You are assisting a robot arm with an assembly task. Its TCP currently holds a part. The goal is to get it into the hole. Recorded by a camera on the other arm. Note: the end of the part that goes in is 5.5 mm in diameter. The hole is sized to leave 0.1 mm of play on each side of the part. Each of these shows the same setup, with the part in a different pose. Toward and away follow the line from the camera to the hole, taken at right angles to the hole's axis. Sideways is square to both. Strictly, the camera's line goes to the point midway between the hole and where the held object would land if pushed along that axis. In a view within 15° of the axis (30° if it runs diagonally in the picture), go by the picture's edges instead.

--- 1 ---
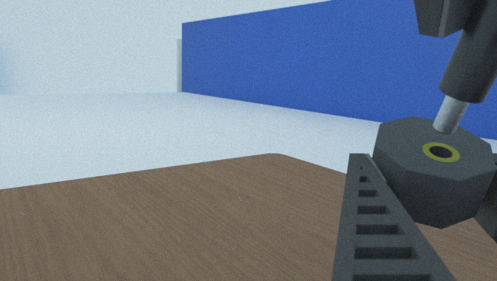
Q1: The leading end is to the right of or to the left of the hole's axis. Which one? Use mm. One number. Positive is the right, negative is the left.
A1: -1.2
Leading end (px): (442, 130)
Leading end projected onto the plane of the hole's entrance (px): (437, 147)
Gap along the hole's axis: 5.3 mm

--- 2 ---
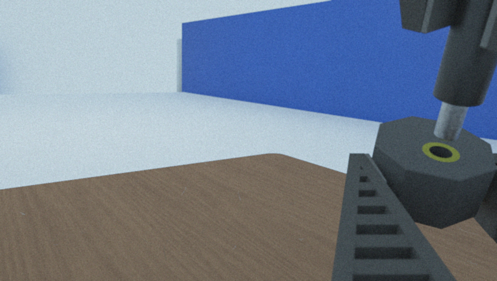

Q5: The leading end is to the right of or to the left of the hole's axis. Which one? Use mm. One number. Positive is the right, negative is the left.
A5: -0.1
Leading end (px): (445, 137)
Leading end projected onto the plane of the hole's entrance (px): (437, 159)
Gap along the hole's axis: 6.6 mm

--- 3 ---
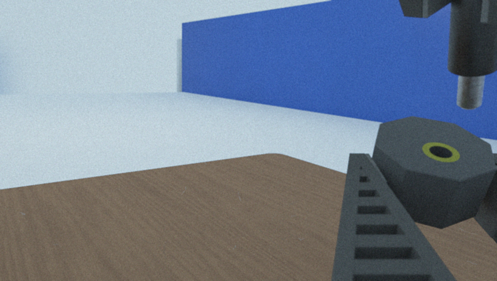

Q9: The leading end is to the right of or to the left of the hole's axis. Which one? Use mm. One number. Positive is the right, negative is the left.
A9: 2.6
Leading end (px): (468, 105)
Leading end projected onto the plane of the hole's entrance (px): (455, 143)
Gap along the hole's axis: 11.6 mm

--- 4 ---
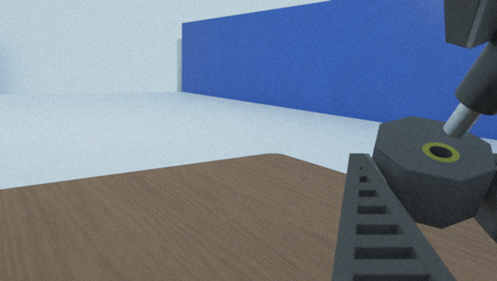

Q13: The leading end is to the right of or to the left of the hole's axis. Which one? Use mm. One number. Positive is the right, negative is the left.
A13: 1.2
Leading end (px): (452, 133)
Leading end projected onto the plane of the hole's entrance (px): (447, 147)
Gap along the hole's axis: 4.5 mm
